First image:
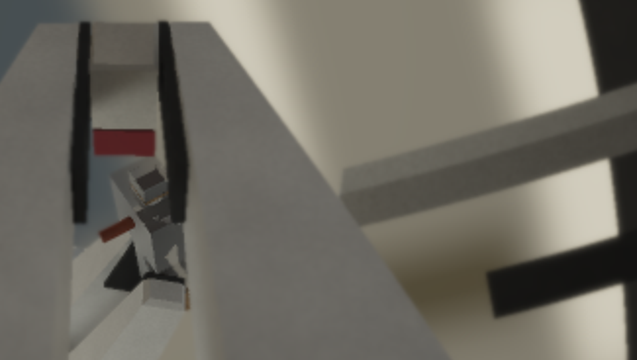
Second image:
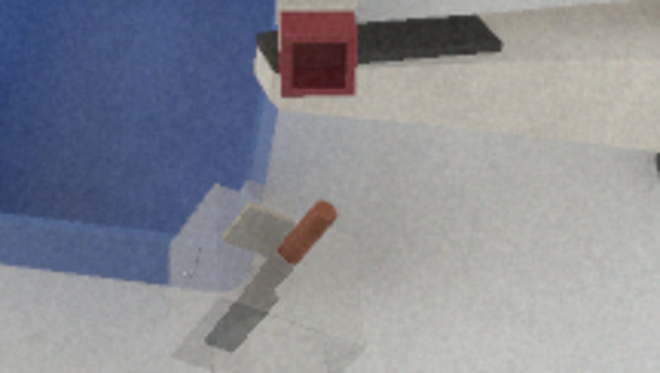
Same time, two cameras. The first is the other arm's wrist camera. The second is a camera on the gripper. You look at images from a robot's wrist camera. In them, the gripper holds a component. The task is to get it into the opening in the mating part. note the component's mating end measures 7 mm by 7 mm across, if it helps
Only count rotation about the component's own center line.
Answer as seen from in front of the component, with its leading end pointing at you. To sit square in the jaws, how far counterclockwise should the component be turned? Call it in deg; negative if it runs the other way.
-30.8
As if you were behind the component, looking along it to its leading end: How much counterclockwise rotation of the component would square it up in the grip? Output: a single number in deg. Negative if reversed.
30.8
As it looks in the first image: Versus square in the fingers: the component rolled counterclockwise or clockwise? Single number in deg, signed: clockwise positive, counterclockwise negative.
-30.8
